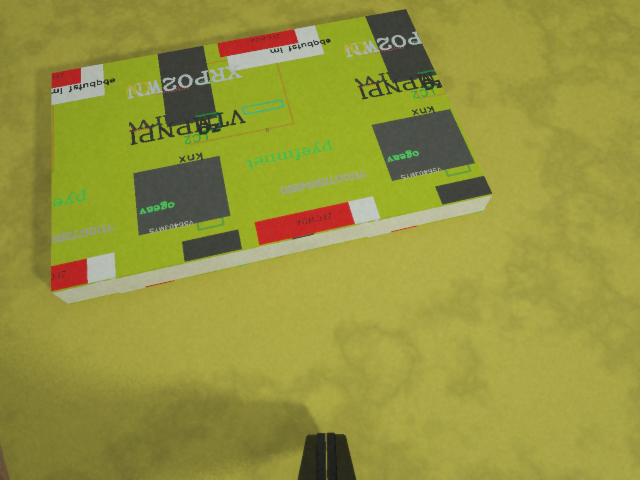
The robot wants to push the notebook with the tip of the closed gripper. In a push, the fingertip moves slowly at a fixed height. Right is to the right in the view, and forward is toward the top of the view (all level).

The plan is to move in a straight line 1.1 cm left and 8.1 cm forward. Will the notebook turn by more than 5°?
Yes.

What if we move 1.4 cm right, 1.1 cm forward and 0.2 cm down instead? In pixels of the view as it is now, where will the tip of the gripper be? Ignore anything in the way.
(380, 398)
